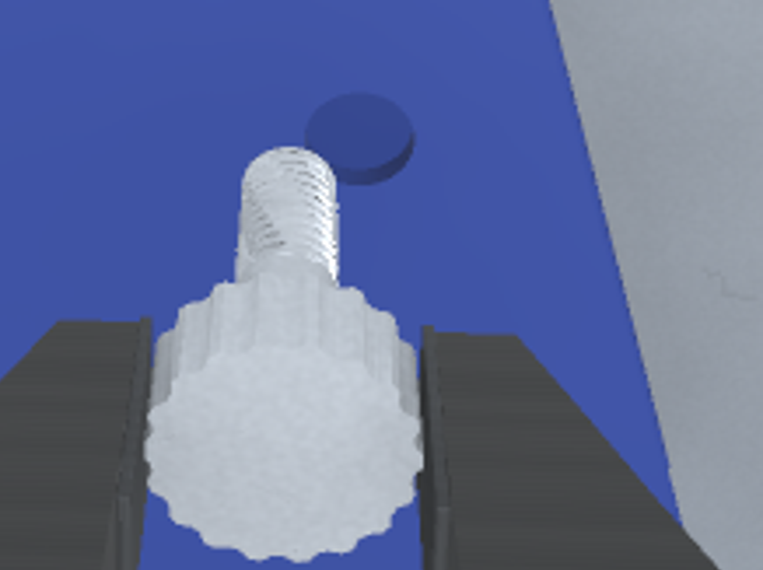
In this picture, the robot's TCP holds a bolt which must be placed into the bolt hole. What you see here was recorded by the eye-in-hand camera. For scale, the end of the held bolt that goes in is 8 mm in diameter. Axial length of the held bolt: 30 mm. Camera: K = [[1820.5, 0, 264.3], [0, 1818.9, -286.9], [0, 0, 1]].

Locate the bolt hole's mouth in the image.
(359, 139)

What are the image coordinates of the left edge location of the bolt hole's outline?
(304, 139)

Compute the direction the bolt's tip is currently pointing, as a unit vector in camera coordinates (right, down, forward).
[0.03, -0.37, 0.93]

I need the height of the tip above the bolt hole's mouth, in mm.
6.5

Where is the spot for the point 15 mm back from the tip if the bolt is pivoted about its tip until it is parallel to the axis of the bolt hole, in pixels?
(286, 306)

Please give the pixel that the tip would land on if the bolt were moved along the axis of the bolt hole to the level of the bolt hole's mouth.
(290, 138)

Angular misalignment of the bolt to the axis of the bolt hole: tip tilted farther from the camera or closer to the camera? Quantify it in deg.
0 deg

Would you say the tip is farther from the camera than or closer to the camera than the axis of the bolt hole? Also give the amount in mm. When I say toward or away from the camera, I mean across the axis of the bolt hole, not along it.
0.1 mm closer

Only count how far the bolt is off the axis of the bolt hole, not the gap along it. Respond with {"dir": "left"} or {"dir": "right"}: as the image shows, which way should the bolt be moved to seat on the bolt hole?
{"dir": "right"}
